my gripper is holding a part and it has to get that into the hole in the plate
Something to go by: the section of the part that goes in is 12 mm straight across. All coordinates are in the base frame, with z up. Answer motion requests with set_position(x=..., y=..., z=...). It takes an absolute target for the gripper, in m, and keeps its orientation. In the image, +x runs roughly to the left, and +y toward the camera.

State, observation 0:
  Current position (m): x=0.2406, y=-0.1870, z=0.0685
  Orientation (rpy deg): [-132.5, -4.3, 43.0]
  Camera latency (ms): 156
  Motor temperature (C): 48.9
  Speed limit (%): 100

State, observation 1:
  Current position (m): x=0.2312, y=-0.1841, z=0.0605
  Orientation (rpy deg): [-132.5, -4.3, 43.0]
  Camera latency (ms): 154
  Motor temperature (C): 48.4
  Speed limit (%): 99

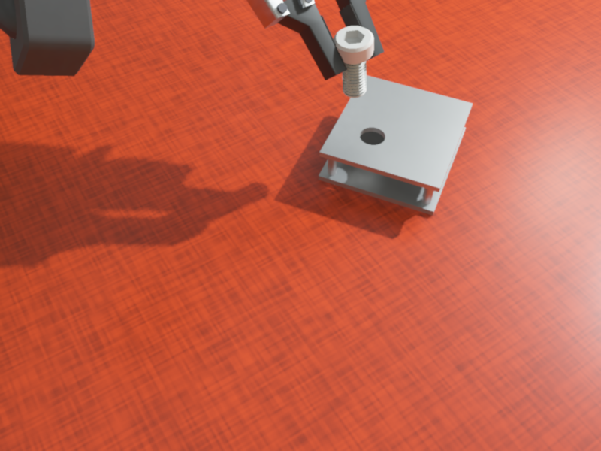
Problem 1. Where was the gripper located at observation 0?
x=0.2406, y=-0.1870, z=0.0685
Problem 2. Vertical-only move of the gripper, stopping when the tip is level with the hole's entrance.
set_position(x=0.2312, y=-0.1841, z=0.0391)
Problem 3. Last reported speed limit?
99%
